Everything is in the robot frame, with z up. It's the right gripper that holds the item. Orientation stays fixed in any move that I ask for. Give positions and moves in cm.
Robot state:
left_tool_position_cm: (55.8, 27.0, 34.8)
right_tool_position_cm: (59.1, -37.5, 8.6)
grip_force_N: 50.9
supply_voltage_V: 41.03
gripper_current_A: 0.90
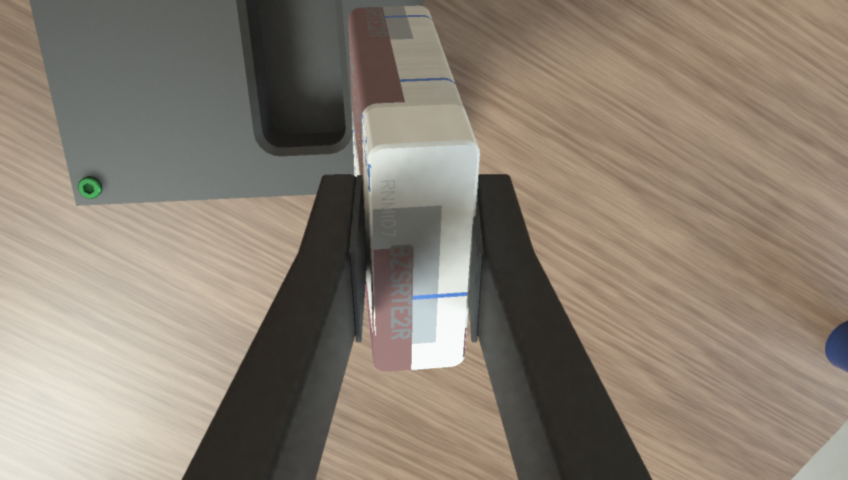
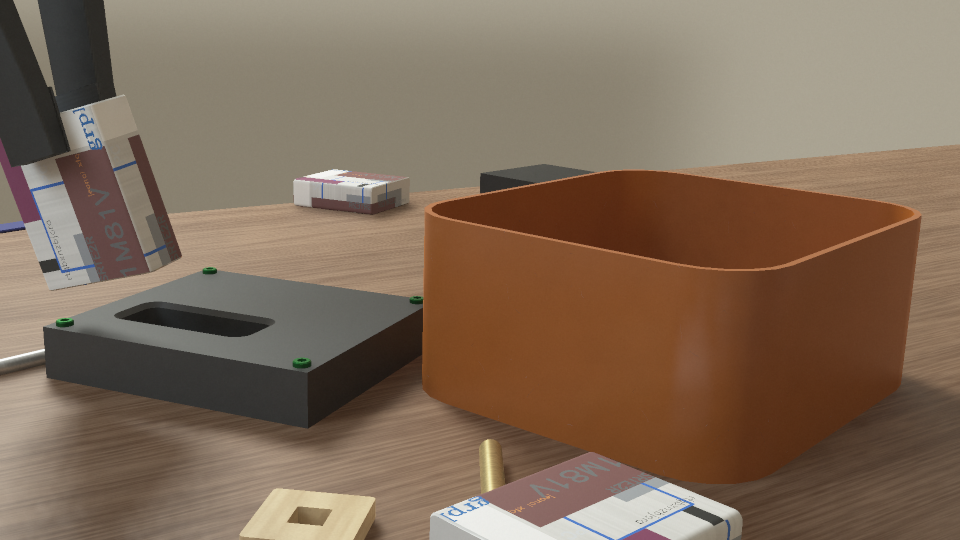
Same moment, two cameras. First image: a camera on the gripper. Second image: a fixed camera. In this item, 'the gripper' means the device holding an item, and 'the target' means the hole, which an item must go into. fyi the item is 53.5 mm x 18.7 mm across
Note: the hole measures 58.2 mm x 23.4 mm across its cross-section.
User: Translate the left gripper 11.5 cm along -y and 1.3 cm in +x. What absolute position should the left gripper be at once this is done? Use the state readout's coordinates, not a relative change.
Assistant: (57.1, 15.5, 34.8)
